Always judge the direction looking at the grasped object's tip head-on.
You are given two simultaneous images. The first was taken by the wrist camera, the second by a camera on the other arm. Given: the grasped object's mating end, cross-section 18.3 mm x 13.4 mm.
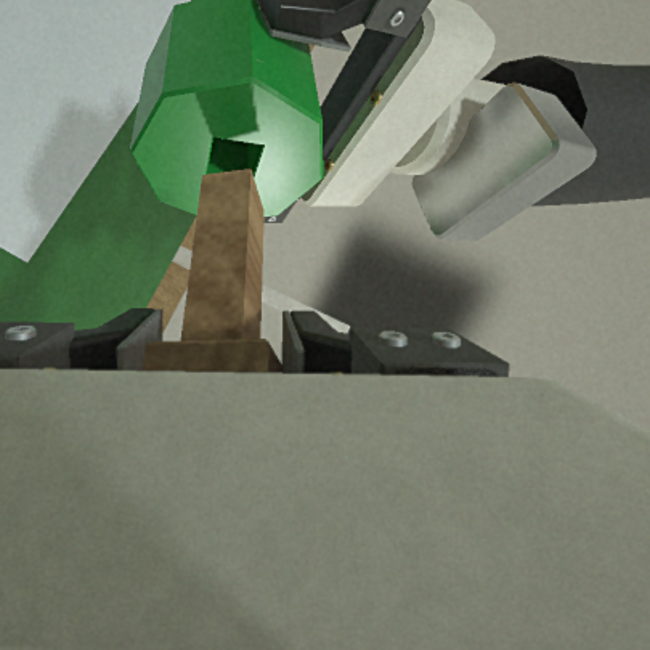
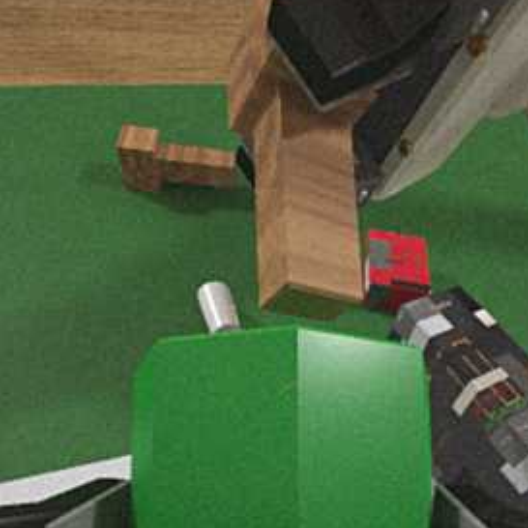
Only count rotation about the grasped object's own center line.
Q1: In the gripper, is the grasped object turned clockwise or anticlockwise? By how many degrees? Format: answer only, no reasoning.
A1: 13° clockwise

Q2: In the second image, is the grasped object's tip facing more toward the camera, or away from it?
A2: toward

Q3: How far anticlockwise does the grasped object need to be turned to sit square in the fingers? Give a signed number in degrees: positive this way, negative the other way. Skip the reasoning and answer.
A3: 13
